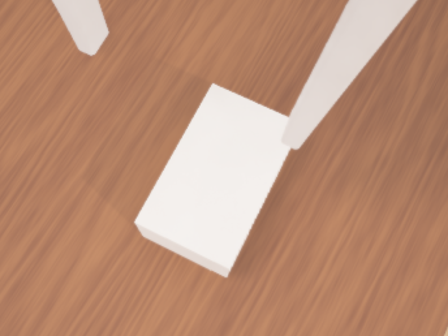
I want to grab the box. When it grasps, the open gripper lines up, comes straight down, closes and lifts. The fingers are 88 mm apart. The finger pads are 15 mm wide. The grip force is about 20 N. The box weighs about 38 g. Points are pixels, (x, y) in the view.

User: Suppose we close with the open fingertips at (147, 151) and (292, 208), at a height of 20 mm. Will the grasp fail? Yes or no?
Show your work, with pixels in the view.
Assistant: Way in: clear.
The fingers overlap it by 11 mm from their tips.
Width at the pads: 54 mm
Once gripped, the pads press on it head-on.
Weight: about 38 g
Center of mass: (219, 181), 1 mm horizontally from the middle of where it's gripped
The pads can hold that.
Answer: No
